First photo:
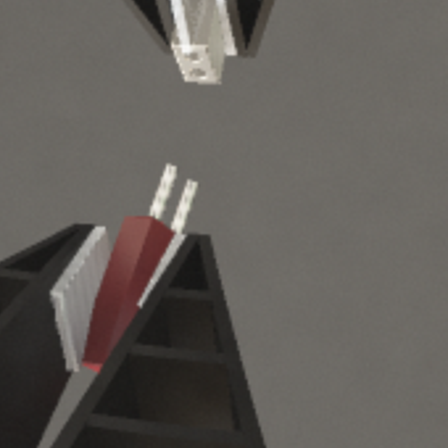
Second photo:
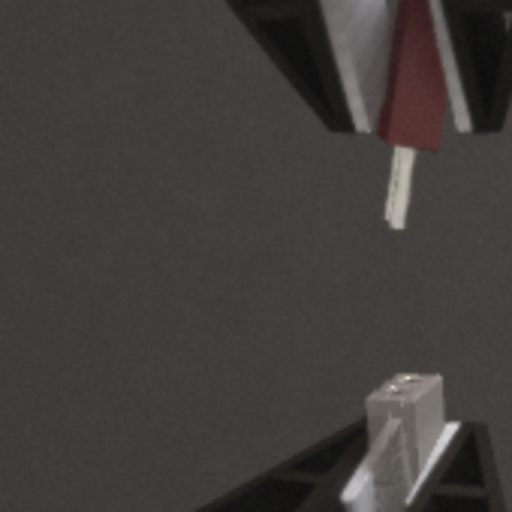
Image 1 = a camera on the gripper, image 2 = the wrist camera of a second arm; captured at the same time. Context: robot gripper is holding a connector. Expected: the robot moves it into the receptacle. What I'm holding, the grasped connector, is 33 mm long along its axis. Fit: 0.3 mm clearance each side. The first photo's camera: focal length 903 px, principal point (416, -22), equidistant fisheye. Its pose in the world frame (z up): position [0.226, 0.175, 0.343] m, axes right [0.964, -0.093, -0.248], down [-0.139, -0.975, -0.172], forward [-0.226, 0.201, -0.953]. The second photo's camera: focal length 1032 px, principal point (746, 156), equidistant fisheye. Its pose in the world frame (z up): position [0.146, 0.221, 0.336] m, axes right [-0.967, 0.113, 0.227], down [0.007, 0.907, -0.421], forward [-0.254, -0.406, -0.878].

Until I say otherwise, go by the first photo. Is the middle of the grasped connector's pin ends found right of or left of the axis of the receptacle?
Right
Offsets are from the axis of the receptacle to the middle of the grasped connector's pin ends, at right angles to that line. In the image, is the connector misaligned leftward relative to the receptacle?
No
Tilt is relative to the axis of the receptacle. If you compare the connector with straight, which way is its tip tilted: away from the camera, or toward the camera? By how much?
Toward the camera, 4 degrees
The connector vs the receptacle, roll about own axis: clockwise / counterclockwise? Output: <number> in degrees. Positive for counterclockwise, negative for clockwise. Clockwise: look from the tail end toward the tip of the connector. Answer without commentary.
28
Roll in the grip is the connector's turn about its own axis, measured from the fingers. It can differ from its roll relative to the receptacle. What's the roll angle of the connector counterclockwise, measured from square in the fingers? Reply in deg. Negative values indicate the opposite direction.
28
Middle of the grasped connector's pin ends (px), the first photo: (182, 175)
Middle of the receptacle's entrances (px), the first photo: (195, 65)
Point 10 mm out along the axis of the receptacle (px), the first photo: (185, 118)
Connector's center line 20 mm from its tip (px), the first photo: (142, 294)
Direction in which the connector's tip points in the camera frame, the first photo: [0.20, -0.78, 0.60]
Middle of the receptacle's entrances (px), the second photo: (405, 384)
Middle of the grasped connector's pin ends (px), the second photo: (394, 223)
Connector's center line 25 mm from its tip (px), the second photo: (427, 15)
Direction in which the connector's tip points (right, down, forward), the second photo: [-0.17, 0.98, 0.03]
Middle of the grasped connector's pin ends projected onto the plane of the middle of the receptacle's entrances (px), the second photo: (401, 381)
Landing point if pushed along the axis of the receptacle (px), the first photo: (202, 70)
